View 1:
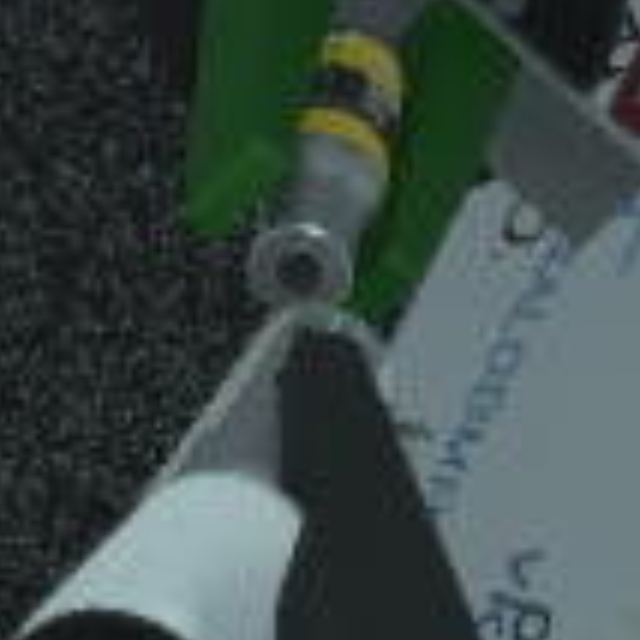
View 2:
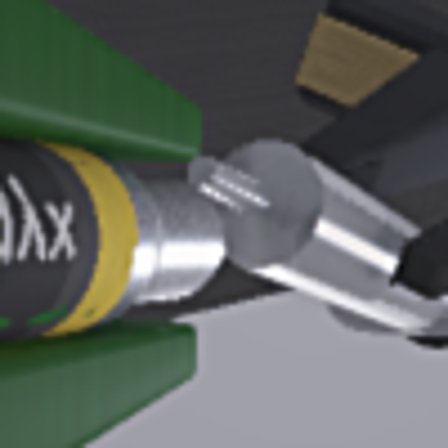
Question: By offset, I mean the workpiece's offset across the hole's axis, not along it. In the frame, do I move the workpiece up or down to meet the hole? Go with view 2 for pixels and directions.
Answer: down

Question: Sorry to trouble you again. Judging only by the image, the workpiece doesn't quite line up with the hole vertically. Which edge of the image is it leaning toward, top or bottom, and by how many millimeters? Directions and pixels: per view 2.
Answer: Top, 6.9 mm

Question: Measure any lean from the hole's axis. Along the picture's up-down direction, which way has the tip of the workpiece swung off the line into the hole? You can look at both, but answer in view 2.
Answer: Upward

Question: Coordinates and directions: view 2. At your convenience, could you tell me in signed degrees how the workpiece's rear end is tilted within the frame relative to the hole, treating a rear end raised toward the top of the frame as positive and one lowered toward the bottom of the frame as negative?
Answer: -11°

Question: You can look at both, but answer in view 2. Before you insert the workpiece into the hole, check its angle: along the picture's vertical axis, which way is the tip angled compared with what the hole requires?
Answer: Up

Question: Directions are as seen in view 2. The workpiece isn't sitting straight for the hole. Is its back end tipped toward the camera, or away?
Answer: Toward

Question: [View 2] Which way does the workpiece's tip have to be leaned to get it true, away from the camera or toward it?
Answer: Toward

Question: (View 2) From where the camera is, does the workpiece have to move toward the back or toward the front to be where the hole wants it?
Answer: back
